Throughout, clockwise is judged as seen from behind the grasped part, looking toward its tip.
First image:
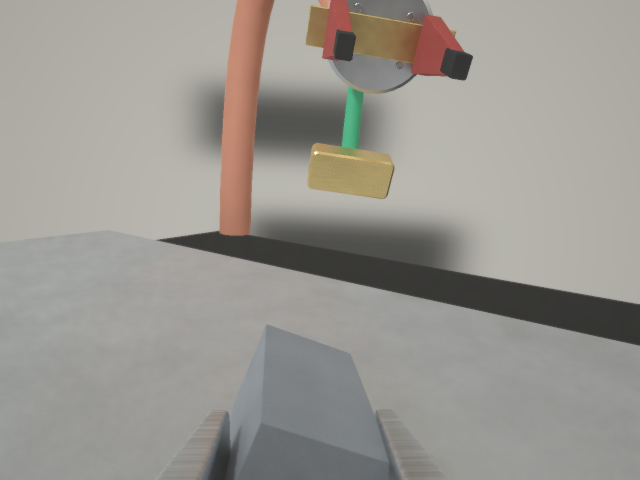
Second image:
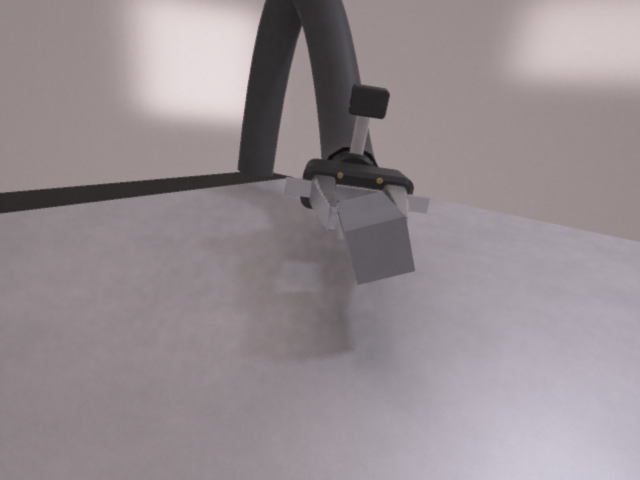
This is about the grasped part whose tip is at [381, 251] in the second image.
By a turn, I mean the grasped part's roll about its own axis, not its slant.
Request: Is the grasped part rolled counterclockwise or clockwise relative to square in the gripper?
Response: Clockwise
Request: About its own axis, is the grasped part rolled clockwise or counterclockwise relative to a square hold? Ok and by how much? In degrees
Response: Clockwise, 22°
